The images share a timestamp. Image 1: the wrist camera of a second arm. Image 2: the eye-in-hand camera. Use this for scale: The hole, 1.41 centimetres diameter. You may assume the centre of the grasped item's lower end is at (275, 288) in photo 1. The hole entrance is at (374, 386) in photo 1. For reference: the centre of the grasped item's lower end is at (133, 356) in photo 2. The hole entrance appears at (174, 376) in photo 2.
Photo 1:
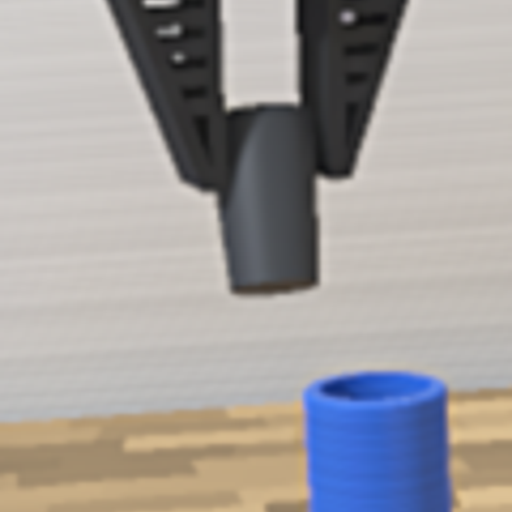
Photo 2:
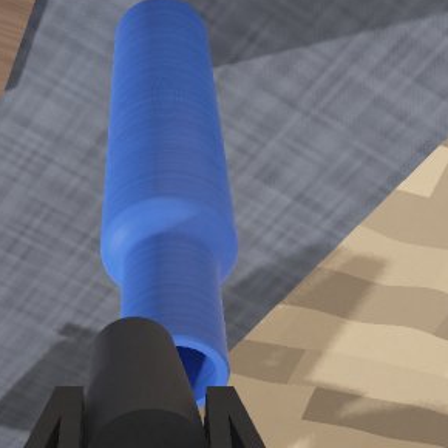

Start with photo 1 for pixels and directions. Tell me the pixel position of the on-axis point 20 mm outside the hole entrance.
(366, 229)
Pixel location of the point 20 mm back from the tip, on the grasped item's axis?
(261, 142)
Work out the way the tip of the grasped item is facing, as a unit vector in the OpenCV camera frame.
[0.08, 0.98, -0.18]
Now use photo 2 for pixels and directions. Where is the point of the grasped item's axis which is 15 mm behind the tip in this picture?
(141, 421)
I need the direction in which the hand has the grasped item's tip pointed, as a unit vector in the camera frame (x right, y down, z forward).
[-0.08, -0.19, 0.98]
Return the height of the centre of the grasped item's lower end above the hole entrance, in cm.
1.08 cm
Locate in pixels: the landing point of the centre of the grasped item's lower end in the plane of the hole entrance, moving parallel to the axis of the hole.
(134, 300)
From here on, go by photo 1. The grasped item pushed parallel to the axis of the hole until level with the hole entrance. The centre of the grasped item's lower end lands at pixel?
(279, 367)
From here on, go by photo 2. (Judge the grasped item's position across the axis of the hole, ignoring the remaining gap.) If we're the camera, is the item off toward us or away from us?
toward us
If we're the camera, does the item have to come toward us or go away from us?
away from us
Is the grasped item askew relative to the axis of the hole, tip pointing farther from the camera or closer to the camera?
Farther
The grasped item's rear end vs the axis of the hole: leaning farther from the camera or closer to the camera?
Closer
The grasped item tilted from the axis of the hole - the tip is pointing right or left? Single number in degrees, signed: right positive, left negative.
-5
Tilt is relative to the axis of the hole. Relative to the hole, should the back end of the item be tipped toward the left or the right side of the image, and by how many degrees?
Toward the left side, 5 degrees
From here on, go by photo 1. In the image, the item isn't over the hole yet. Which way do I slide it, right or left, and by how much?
Right, 12.1 mm
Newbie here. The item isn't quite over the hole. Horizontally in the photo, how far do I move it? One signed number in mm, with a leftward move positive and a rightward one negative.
-12.1 mm
